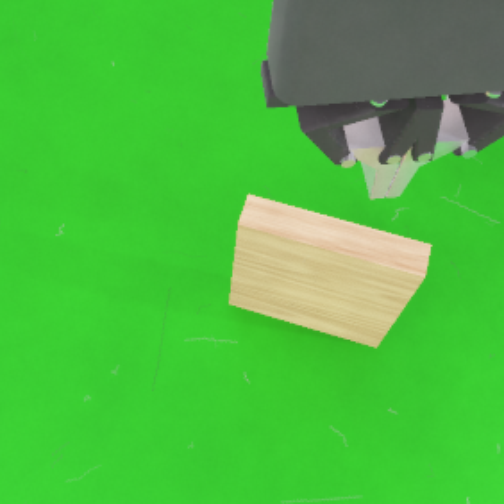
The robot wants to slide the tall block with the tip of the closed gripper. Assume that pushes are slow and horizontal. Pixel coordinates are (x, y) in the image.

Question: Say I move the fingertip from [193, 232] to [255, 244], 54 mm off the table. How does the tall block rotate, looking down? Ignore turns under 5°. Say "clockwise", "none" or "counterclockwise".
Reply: none
